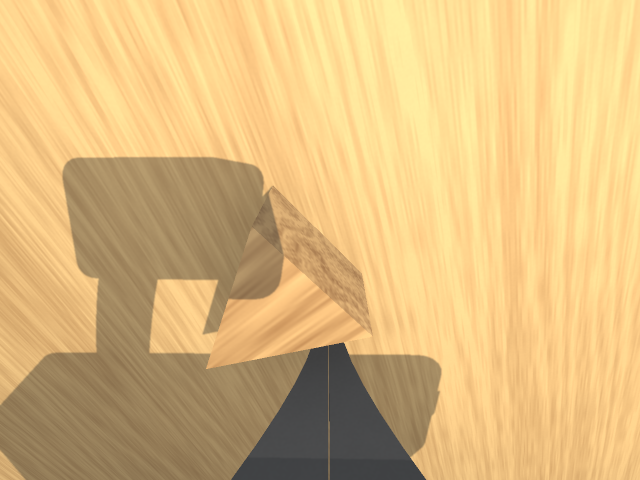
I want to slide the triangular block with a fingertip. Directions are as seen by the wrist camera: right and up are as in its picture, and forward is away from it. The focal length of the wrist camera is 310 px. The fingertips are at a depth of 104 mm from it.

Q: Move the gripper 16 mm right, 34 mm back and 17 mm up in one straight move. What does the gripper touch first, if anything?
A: The triangular block
